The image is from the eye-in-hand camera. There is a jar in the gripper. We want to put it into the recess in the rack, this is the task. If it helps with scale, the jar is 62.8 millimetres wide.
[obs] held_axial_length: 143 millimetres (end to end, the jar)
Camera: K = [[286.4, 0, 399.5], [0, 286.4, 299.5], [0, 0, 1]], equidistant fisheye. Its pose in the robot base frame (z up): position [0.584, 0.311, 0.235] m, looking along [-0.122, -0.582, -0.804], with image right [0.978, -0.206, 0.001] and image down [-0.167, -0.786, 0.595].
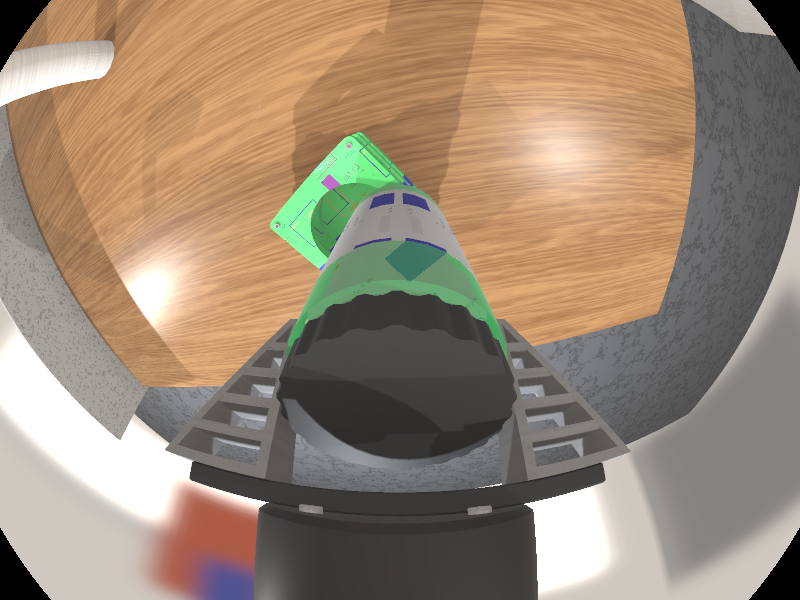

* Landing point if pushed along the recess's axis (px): [397, 227]
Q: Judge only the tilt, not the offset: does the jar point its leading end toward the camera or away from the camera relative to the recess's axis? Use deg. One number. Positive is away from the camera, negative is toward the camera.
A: 4.3
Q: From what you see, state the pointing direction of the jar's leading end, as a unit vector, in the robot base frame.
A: [-0.02, -0.07, -1.00]
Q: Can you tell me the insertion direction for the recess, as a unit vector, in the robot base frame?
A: [0.00, 0.00, -1.00]
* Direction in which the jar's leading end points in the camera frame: [-0.01, -0.53, 0.85]
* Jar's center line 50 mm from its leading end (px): [397, 261]
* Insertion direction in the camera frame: [0.00, -0.59, 0.80]
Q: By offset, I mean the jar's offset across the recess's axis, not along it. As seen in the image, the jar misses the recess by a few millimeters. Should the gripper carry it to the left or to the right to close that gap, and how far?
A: To the left, 28.0 mm
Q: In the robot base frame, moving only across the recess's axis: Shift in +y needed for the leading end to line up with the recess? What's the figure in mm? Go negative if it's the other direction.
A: 5.5
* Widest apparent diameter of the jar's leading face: 87 px
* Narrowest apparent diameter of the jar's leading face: 82 px
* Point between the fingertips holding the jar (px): [397, 328]
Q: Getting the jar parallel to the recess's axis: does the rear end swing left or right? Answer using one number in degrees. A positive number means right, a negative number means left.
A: 0.7
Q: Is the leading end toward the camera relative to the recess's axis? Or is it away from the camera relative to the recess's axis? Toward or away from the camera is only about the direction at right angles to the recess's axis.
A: Toward
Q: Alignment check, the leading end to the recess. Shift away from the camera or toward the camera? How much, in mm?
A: Away, 6.4 mm
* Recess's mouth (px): [355, 228]
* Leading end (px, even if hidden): [397, 230]
